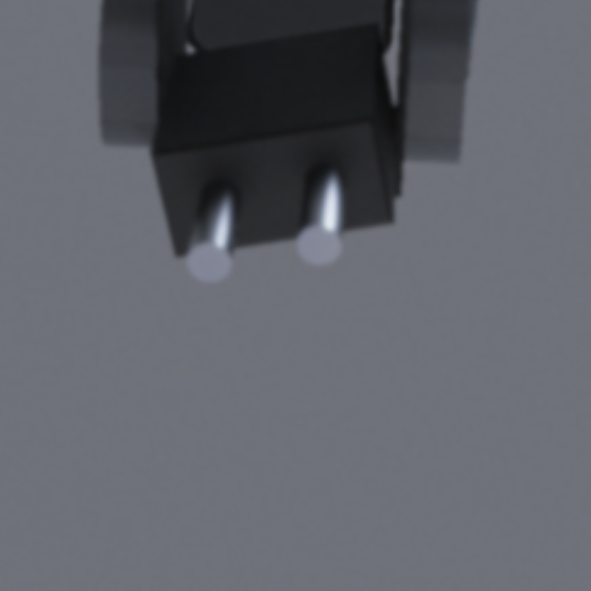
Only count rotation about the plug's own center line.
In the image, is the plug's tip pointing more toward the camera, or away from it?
Toward
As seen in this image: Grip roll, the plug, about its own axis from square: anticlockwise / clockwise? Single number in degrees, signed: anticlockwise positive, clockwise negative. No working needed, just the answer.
+13
